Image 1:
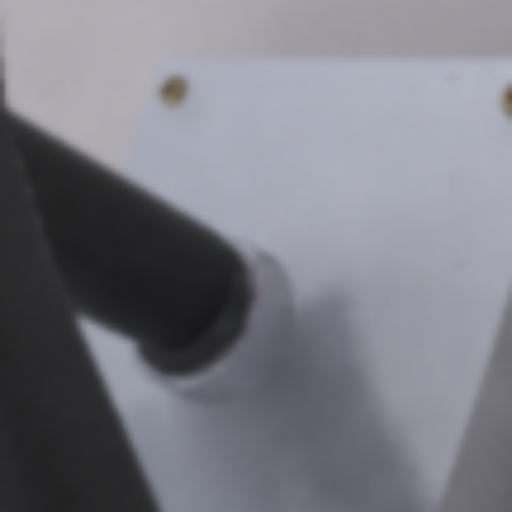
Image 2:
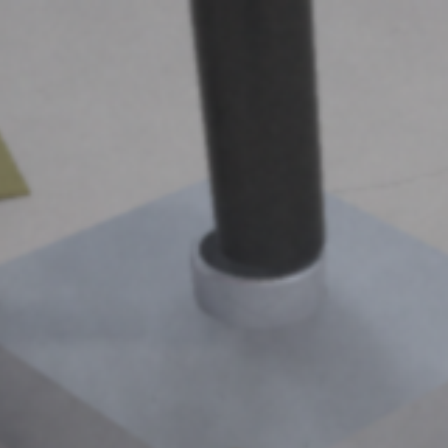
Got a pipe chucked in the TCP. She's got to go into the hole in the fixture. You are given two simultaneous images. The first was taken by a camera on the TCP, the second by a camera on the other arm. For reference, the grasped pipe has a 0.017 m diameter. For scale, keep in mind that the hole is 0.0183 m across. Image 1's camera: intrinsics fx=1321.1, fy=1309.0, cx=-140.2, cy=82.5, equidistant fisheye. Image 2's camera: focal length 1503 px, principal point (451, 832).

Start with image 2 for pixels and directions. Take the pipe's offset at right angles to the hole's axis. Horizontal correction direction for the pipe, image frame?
left

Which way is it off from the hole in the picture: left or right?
Right

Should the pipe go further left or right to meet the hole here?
left
